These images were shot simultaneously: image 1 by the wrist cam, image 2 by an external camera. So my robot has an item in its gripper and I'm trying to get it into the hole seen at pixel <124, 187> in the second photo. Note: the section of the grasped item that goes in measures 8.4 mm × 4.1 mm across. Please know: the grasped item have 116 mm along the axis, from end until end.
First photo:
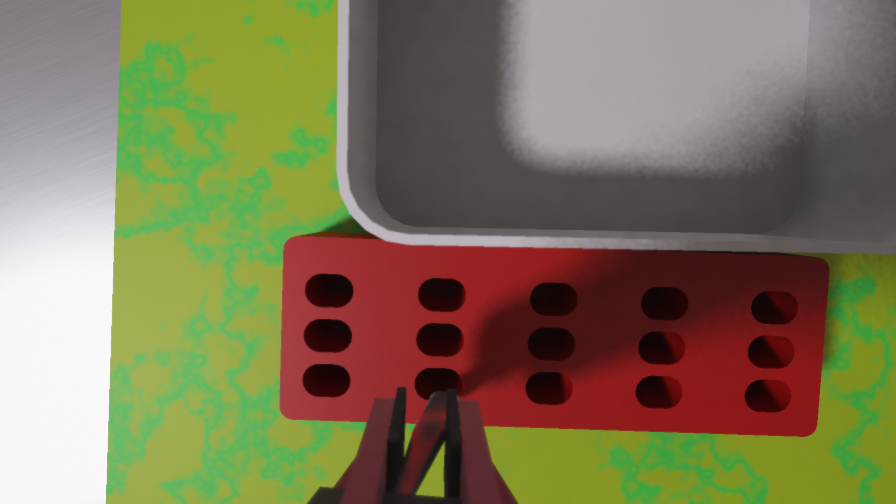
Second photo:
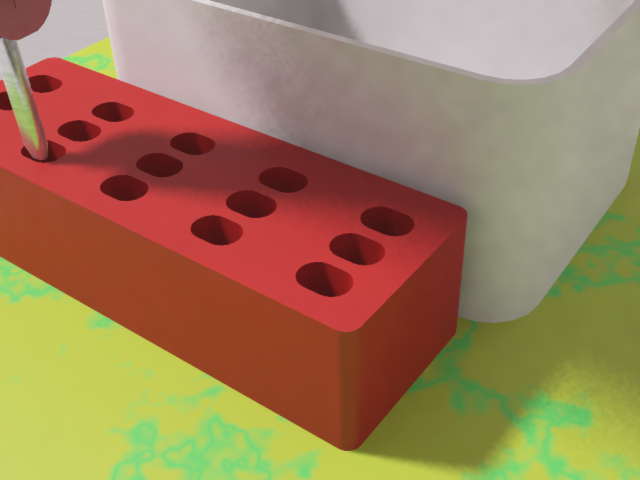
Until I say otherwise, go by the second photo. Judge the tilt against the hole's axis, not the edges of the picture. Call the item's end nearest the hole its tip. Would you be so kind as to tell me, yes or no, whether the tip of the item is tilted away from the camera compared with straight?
No
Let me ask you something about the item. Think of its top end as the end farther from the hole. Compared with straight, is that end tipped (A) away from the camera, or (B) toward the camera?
A
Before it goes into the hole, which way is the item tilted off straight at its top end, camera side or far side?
Far side
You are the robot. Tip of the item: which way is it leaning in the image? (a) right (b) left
a
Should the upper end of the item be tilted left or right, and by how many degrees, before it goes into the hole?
Right, 2.1 degrees
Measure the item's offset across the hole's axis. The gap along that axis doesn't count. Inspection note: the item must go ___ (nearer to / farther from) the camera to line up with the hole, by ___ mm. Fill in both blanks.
Nearer to, 23.8 mm
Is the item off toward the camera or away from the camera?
away from the camera
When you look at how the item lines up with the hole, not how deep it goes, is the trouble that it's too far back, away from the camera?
Yes
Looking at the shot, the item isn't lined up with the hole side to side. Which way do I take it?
Right
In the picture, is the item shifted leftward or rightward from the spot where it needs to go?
It's shifted leftward.
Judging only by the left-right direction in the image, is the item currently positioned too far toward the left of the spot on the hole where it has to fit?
Yes
